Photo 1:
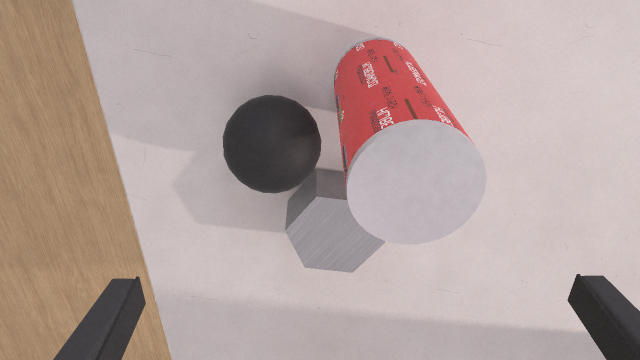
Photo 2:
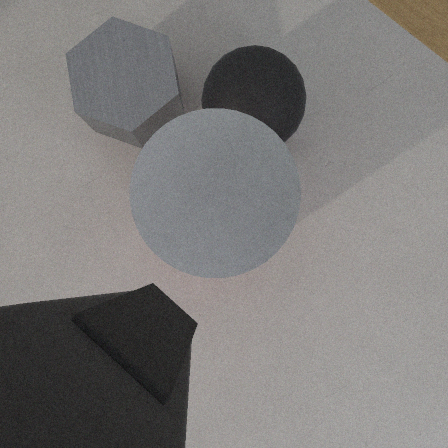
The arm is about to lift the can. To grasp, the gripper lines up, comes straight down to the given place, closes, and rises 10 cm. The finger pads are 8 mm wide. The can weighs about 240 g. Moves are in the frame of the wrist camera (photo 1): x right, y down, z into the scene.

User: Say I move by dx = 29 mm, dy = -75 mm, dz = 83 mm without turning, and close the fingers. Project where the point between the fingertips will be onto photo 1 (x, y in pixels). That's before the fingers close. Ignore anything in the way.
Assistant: (411, 61)

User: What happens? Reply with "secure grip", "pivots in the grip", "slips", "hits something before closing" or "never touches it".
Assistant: never touches it
